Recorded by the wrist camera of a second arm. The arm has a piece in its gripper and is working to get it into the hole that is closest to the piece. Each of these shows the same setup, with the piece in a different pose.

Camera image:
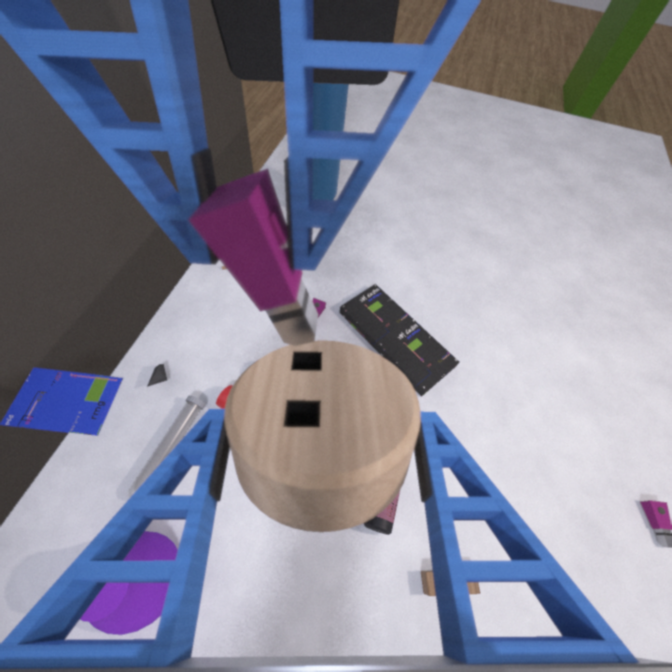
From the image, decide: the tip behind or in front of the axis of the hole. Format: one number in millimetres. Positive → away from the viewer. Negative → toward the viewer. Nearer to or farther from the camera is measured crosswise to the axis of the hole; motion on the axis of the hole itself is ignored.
-4.3
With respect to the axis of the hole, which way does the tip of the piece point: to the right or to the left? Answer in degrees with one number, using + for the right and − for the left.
21
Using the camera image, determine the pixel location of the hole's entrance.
x=307, y=360

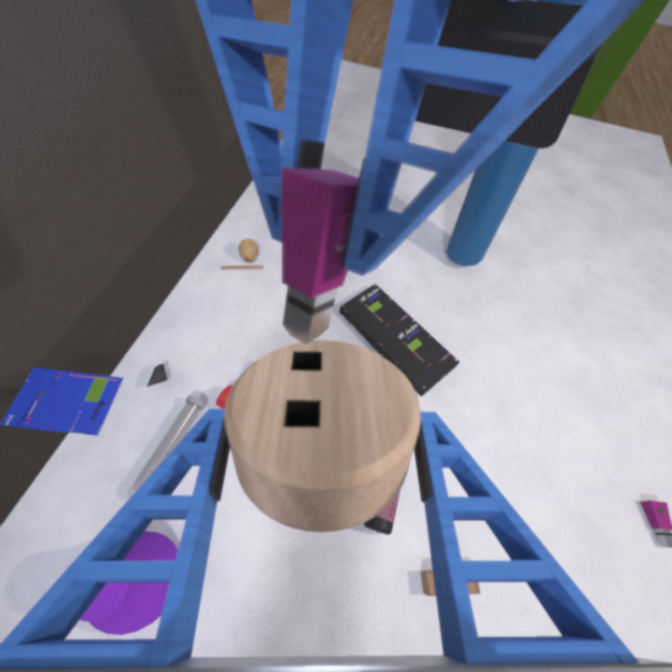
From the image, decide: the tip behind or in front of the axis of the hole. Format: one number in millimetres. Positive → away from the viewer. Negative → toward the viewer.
-4.5
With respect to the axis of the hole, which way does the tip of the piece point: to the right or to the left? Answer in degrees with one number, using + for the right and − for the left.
-10
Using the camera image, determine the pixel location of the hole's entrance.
x=307, y=360

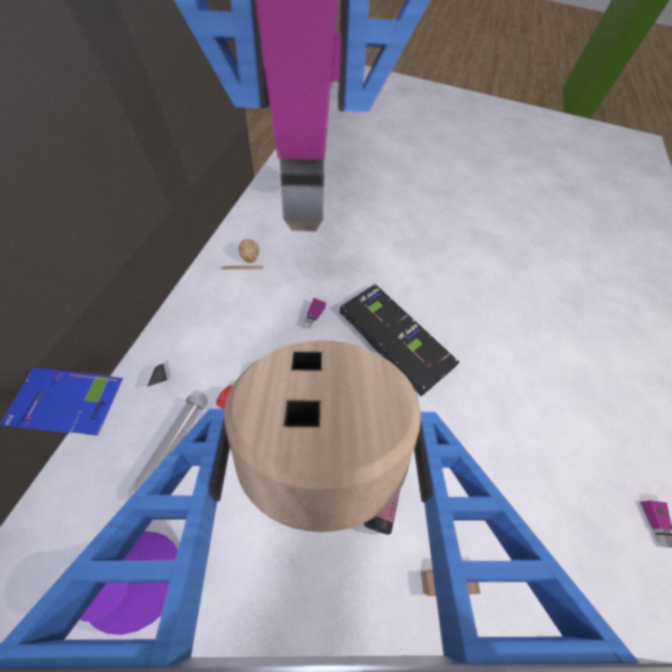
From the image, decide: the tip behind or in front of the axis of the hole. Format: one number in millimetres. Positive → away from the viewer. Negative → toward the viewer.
0.0
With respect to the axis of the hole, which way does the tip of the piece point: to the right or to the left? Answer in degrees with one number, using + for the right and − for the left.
0
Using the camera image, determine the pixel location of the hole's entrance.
x=307, y=360

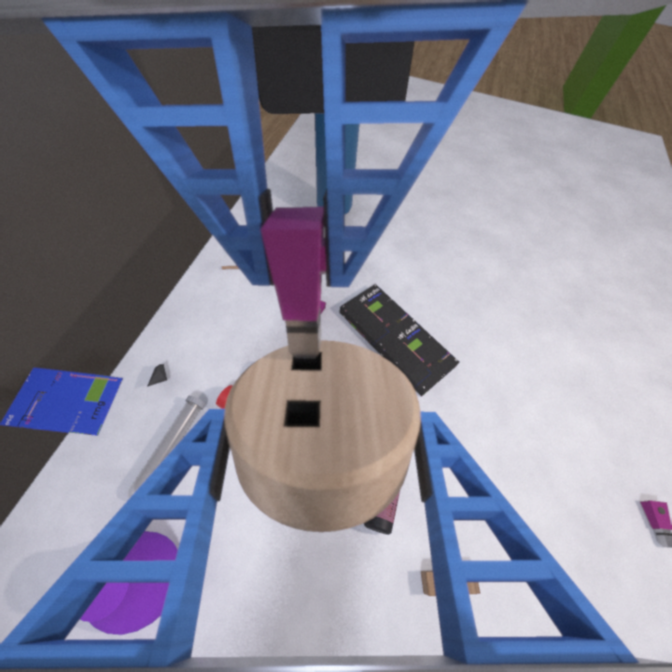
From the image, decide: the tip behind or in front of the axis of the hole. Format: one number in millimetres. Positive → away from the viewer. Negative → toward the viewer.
1.8
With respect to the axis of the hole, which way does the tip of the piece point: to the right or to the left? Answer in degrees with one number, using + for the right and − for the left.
3
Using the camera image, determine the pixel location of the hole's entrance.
x=307, y=360

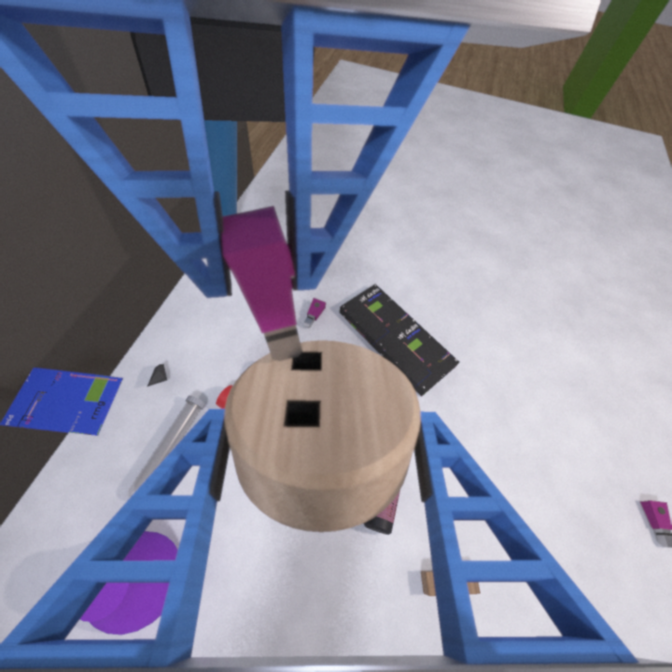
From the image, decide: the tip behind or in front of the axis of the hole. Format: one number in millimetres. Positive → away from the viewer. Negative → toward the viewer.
1.6
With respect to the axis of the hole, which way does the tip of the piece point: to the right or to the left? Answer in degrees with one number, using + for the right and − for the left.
9
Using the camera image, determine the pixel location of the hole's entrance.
x=307, y=360

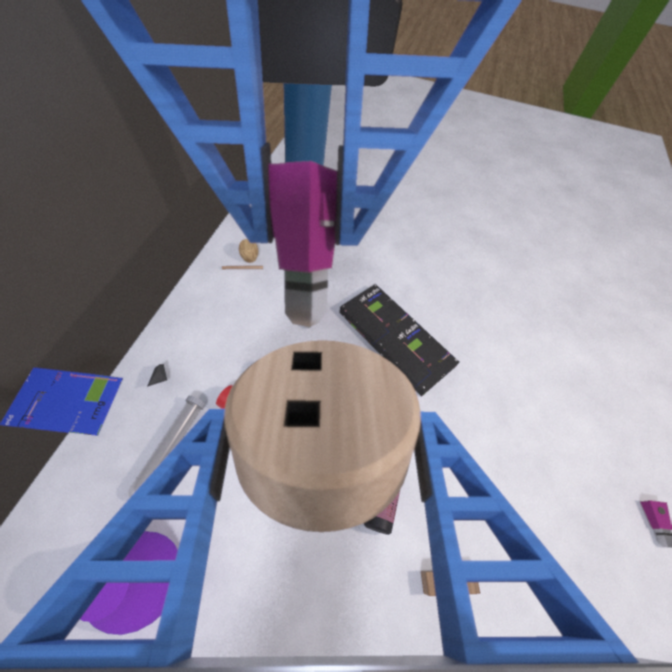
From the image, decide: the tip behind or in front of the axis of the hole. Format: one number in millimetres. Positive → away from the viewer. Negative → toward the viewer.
2.2
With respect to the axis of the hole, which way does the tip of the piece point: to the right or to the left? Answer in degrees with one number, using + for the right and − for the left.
-1
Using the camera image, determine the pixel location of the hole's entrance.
x=307, y=360

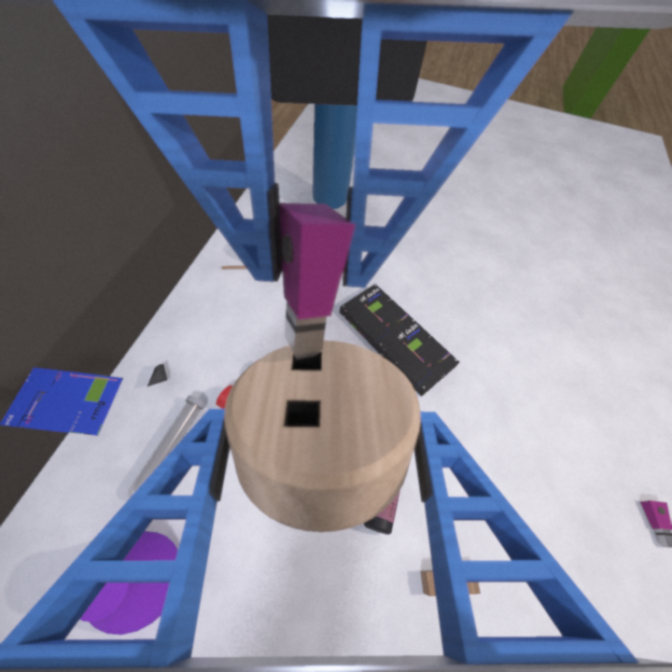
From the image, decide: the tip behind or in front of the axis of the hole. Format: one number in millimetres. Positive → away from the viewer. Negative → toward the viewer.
0.4
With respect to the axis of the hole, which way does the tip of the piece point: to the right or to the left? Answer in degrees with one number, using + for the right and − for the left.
-5
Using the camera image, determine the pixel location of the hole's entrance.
x=307, y=360

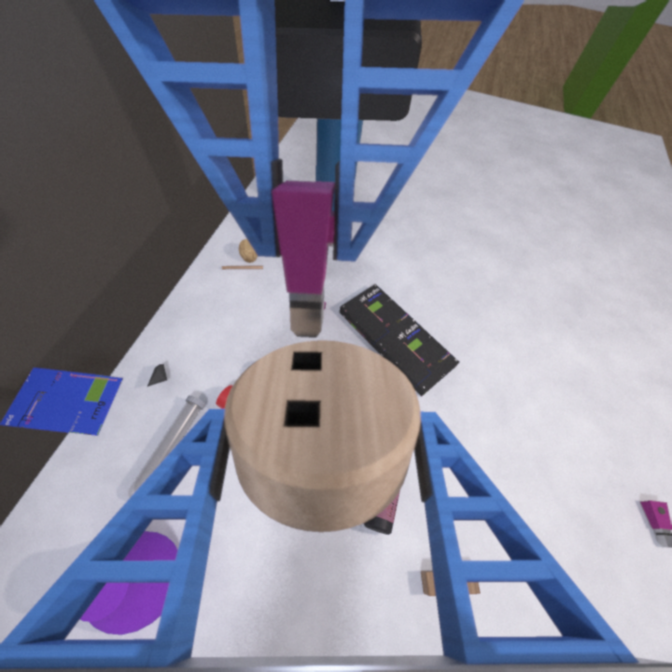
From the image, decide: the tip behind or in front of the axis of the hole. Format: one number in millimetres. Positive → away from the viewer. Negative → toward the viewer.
3.6
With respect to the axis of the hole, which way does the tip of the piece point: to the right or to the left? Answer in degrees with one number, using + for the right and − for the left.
0
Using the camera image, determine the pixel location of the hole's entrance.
x=307, y=360
